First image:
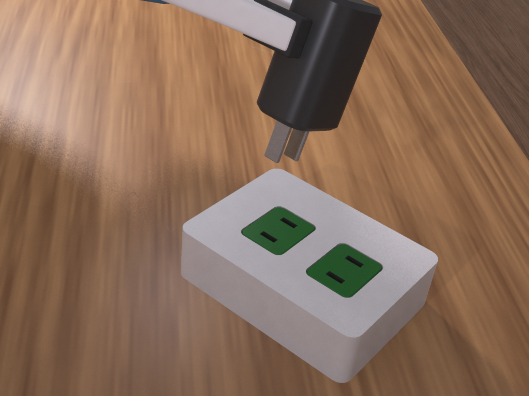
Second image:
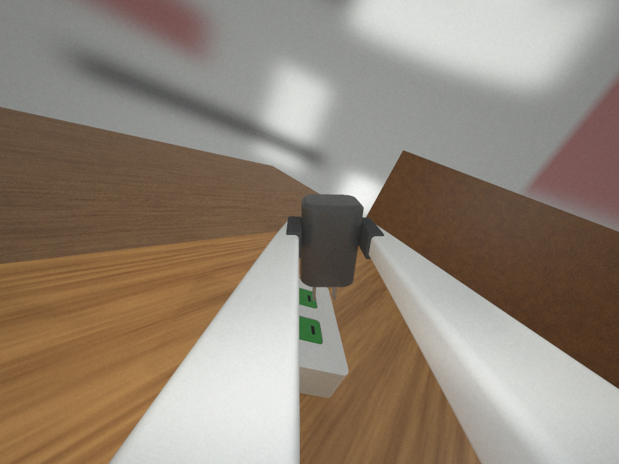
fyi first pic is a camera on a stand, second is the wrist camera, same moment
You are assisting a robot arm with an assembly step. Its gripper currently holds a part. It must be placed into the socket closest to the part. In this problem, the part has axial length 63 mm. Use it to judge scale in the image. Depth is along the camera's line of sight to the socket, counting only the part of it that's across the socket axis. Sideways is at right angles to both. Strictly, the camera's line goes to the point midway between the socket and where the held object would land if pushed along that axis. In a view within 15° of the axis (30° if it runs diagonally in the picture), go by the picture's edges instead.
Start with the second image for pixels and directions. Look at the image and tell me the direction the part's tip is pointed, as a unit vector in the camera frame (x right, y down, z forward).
[-0.02, 0.91, 0.41]

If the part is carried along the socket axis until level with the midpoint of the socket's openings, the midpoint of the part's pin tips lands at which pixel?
(304,332)

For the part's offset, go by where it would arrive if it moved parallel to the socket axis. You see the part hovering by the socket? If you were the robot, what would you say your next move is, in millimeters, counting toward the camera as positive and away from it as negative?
-3.5 mm

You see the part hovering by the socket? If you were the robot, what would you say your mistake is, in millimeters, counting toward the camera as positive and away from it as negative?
+3.5 mm

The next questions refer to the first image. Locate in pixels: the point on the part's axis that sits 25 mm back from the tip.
(304,97)

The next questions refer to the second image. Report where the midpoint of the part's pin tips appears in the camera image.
(323,297)

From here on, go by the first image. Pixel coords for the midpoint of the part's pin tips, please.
(281,158)

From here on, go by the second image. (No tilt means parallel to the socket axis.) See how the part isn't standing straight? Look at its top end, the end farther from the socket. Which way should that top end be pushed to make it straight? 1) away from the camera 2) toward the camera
1

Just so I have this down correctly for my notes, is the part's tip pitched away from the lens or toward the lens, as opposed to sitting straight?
Away

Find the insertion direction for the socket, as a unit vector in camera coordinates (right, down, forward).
[-0.38, 0.85, 0.38]

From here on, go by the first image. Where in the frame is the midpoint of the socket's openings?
(278,229)

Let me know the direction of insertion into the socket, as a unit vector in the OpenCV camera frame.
[-0.10, 0.79, 0.60]

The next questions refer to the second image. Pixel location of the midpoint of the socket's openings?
(304,328)

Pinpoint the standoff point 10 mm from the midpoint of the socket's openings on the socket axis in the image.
(310,318)

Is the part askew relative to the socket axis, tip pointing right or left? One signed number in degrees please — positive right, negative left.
19

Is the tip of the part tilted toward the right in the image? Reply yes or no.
yes

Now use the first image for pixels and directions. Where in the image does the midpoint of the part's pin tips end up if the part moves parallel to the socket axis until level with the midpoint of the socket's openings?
(272,224)

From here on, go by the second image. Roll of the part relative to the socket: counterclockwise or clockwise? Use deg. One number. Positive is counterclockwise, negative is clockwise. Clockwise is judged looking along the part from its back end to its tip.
-2

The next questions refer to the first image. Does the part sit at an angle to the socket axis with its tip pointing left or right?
Left
